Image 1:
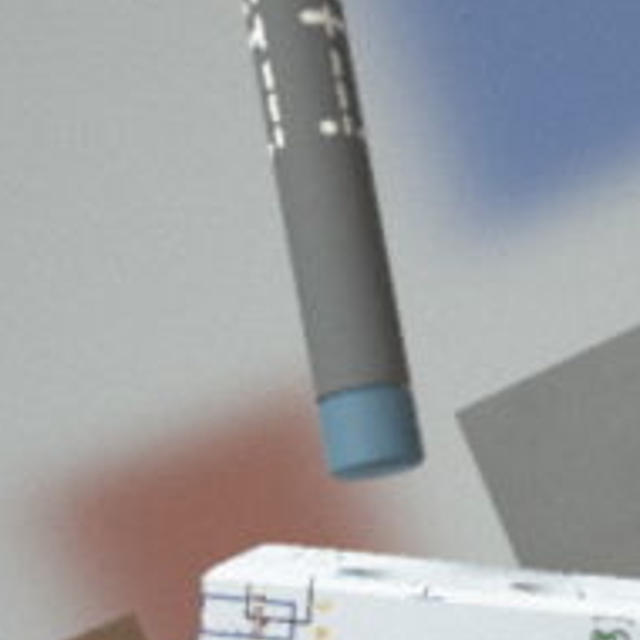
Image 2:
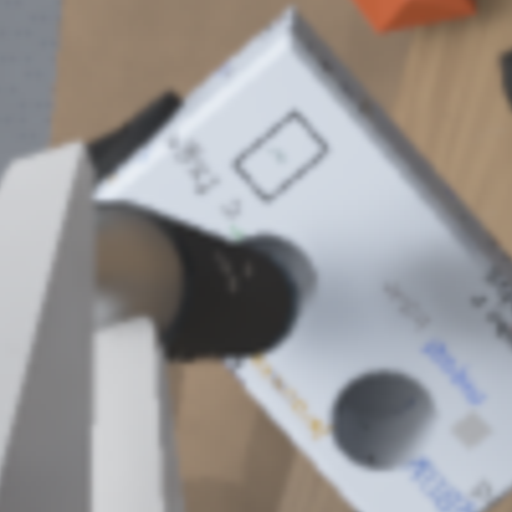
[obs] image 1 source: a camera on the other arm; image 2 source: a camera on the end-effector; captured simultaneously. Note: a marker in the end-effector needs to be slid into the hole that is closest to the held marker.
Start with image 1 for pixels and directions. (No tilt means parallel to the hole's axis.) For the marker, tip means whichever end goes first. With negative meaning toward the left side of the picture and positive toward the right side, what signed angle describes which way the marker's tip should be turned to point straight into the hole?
-15.3°
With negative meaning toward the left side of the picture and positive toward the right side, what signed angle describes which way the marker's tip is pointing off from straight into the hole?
+15.3°
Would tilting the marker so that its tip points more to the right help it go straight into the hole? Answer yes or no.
no
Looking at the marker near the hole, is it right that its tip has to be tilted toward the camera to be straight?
No
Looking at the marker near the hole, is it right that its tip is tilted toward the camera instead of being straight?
Yes
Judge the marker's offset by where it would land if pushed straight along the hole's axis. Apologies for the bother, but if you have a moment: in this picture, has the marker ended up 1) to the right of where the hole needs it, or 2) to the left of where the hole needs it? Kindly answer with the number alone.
2
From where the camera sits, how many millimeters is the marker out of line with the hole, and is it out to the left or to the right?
2.3 mm, to the left
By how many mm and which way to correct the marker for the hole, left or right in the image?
2.3 mm right
